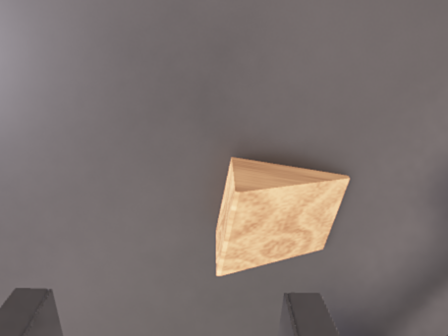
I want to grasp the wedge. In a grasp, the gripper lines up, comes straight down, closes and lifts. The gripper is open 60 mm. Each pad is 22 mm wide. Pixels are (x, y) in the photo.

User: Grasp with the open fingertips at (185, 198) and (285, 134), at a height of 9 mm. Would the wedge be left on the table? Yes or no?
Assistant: Yes
